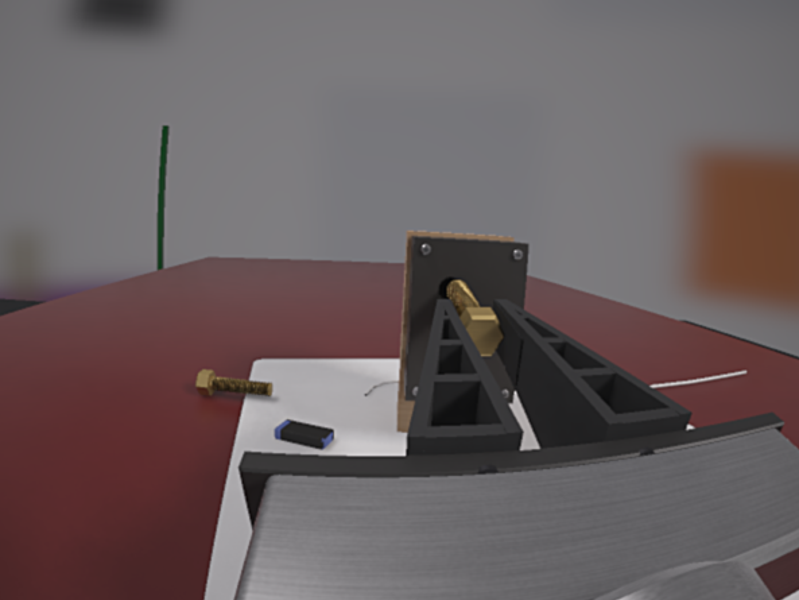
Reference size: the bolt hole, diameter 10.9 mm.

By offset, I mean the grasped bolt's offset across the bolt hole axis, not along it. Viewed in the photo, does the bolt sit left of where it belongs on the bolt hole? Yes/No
No
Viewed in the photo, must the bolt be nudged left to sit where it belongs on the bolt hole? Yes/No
Yes
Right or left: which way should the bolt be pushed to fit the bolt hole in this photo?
It should be pushed to the left.
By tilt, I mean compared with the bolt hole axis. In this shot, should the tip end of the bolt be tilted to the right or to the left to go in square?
It should be tilted to the right.
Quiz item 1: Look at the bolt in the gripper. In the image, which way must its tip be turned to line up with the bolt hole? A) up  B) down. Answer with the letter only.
B
